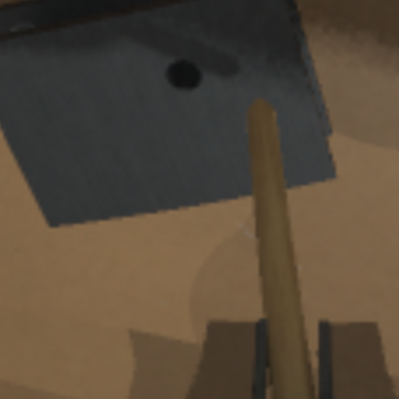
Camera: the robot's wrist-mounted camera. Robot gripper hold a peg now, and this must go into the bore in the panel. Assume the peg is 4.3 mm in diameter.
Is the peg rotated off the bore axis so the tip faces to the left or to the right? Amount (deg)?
Left, 5 deg

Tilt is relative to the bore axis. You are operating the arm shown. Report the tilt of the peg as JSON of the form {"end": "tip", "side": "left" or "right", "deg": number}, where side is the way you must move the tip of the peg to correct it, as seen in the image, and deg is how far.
{"end": "tip", "side": "right", "deg": 5}

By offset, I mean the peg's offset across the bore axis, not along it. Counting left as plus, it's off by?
-12.1 mm

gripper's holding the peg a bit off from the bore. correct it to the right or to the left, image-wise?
to the left

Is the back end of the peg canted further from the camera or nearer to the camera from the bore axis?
Further

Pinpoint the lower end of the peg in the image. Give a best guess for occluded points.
[259, 104]

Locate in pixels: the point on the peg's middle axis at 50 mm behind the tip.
[291, 375]

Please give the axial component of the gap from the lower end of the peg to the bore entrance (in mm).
7.0 mm

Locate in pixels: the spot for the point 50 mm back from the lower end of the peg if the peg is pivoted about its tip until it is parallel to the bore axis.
[252, 363]

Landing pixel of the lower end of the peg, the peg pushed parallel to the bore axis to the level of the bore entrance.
[260, 80]
